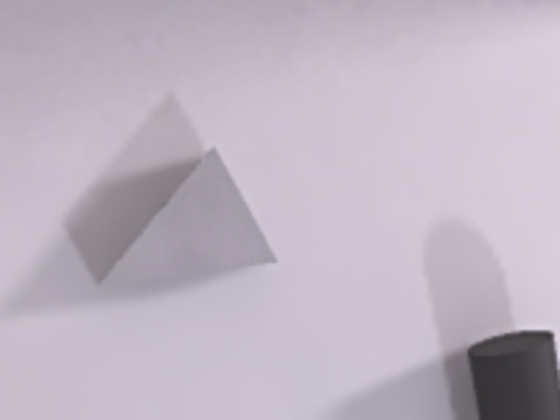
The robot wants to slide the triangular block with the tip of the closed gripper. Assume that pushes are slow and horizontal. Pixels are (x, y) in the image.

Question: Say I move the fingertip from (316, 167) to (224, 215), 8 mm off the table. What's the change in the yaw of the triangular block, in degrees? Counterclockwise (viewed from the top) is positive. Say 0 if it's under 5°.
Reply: 0

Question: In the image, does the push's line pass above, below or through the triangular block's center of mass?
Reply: Through it

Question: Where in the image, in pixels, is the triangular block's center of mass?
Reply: (194, 232)

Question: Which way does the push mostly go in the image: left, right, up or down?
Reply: left
